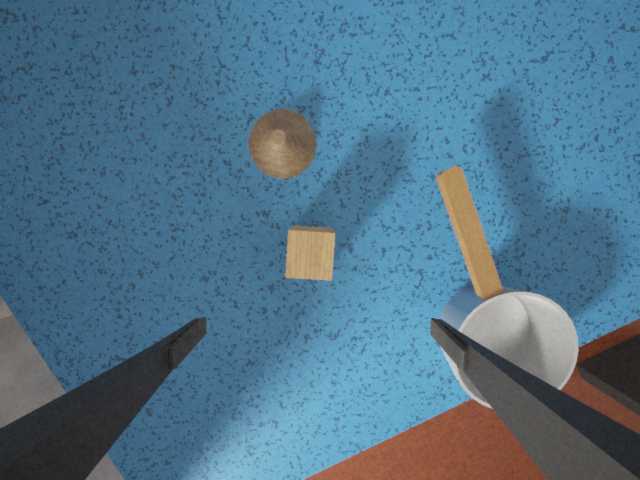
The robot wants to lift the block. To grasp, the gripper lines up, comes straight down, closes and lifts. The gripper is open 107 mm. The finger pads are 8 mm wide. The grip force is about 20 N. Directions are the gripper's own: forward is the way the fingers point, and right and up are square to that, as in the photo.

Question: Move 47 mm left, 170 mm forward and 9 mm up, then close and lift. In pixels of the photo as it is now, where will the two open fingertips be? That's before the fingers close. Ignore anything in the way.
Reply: [223, 251] and [325, 252]

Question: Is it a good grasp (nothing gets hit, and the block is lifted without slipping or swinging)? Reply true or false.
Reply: false

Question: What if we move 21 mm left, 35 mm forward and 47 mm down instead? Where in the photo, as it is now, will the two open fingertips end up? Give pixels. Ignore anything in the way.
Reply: [197, 376] and [371, 376]

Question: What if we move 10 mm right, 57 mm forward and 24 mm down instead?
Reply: [254, 324] and [410, 325]
